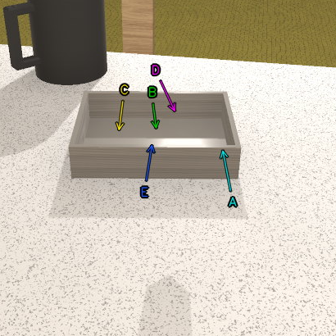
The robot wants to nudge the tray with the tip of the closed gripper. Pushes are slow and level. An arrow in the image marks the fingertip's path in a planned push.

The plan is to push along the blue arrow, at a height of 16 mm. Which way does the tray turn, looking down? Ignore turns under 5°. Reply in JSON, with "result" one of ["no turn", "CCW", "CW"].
{"result": "no turn"}
